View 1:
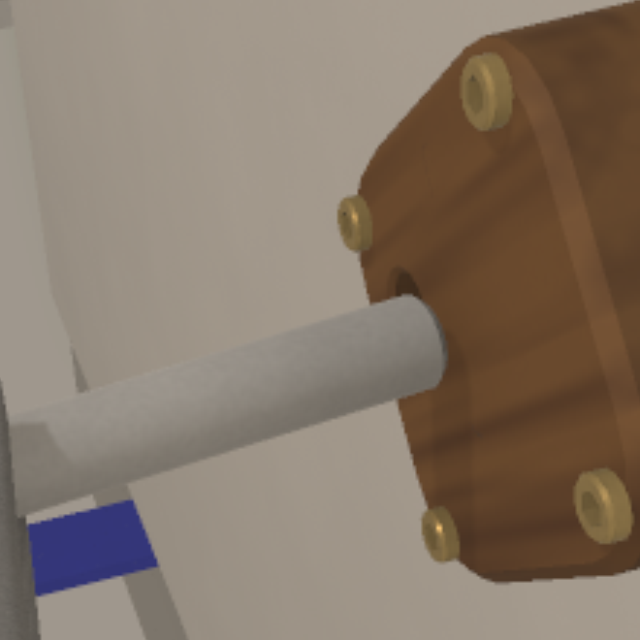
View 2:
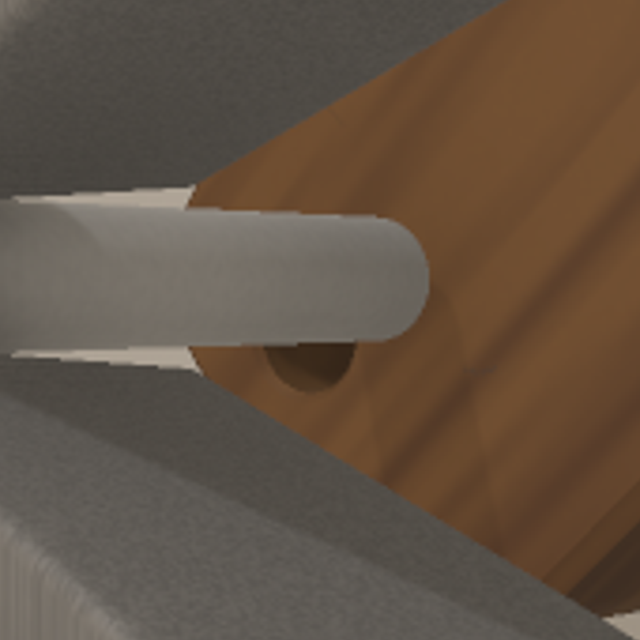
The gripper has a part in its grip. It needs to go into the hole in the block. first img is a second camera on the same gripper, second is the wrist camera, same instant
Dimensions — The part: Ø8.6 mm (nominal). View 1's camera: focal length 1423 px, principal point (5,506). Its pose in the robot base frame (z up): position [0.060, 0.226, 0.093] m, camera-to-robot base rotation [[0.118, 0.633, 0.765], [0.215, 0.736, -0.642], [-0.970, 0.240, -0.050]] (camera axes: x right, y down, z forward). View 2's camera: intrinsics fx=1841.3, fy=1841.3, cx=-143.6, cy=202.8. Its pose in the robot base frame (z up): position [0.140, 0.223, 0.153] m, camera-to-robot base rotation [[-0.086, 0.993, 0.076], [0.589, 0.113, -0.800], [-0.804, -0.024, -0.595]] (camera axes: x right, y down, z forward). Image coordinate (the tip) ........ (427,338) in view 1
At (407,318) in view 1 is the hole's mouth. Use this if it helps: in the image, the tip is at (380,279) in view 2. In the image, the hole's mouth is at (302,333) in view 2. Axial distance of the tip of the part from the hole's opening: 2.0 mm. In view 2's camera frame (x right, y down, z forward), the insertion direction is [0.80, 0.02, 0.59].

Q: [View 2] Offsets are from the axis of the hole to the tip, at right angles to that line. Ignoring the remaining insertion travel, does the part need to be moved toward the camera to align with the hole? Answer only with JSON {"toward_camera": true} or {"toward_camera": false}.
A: {"toward_camera": false}
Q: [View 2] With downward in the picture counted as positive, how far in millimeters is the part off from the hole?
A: -3.8 mm
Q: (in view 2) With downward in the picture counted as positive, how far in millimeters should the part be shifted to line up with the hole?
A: +3.8 mm
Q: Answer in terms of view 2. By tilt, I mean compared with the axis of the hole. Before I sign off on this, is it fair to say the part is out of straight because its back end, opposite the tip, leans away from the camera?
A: No
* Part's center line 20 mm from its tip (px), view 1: (217,403)
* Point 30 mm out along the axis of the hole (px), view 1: (101,393)
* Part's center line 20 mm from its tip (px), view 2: (203,277)
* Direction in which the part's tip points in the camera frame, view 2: [0.74, 0.03, 0.67]
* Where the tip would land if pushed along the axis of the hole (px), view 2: (398,279)
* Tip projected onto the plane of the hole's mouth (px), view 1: (449,333)
